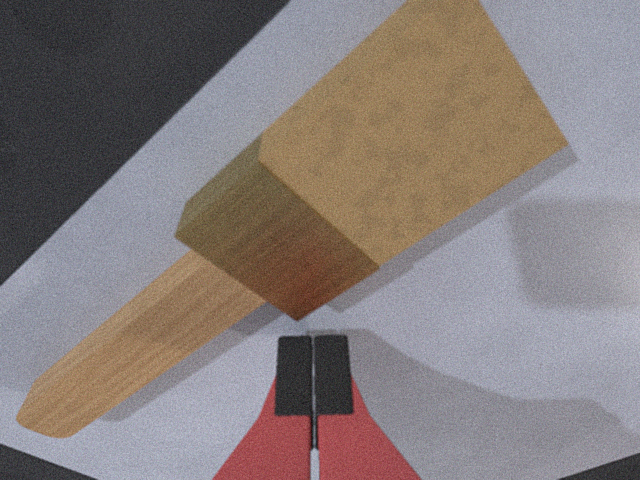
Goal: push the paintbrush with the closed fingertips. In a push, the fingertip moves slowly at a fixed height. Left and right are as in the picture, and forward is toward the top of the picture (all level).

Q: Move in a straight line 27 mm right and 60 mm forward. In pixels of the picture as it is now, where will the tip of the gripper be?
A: [445, 169]

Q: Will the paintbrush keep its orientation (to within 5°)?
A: No.

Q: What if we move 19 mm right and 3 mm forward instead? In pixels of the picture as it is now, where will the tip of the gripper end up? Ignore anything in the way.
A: [379, 347]

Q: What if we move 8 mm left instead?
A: [283, 355]

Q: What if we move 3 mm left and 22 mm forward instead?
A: [300, 301]

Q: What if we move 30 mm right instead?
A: [417, 352]

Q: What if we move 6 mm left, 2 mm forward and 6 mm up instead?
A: [290, 367]
